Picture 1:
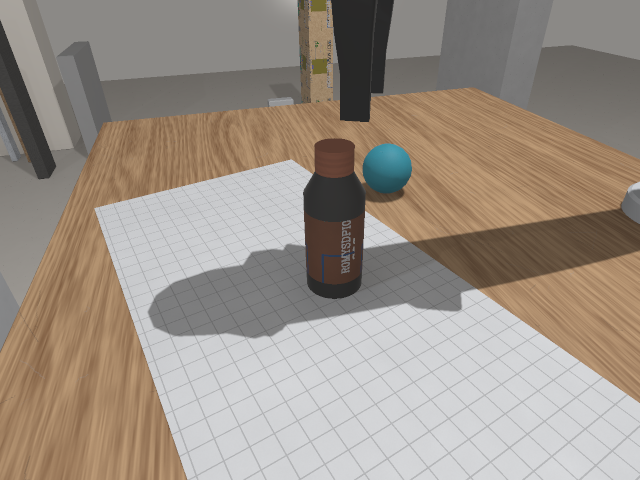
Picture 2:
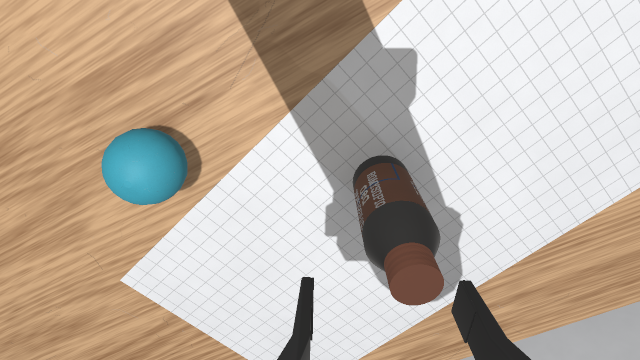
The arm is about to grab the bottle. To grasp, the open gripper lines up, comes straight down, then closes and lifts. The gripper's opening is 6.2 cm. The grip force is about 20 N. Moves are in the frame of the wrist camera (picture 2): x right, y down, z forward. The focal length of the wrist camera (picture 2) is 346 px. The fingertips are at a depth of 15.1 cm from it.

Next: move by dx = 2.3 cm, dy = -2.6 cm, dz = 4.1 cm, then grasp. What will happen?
It slips out as the fingers close.
